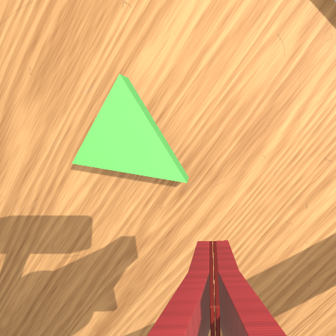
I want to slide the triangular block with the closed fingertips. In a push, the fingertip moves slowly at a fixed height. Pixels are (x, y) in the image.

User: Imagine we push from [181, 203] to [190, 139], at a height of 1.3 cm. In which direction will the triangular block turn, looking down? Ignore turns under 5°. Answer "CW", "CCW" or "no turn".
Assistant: CCW
